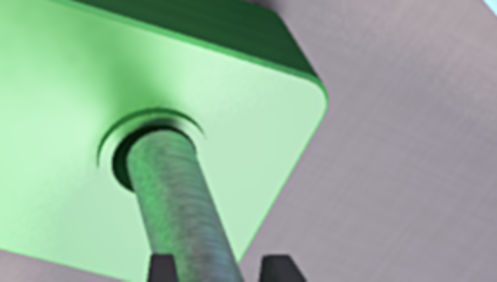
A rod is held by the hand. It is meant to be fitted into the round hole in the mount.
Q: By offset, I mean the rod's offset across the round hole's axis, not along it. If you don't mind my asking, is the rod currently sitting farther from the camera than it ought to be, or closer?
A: closer

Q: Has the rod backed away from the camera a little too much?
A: No

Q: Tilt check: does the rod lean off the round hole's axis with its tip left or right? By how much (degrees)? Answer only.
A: 0 deg
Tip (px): (161, 160)
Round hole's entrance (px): (154, 160)
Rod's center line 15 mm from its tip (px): (188, 242)
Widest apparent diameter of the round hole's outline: 87 px
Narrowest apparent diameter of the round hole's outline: 70 px
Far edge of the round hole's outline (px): (164, 193)
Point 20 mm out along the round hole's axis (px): (188, 270)
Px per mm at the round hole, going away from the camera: 6.0
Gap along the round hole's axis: 3.7 mm
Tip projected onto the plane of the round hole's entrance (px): (155, 142)
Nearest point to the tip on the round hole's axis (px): (159, 178)
